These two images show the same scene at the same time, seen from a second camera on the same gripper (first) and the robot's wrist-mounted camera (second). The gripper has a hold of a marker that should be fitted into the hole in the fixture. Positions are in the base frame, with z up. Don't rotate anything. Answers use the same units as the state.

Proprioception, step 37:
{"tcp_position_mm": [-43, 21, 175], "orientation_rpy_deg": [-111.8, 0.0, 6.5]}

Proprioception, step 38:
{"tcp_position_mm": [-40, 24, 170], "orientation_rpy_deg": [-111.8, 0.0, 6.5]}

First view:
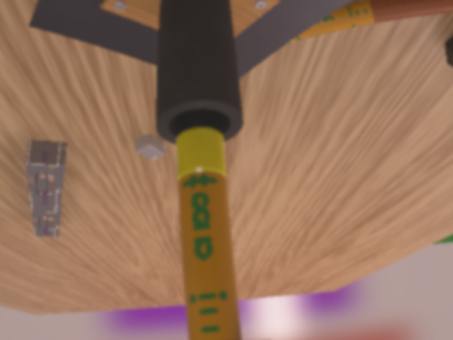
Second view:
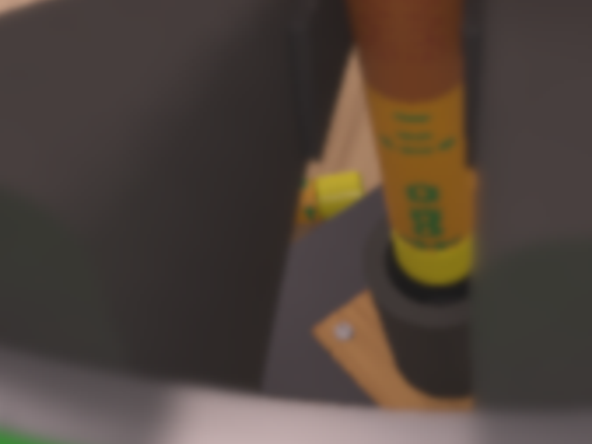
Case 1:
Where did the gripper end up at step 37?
[-43, 21, 175]

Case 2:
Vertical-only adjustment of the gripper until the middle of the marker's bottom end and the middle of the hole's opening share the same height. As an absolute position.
[-40, 24, 166]
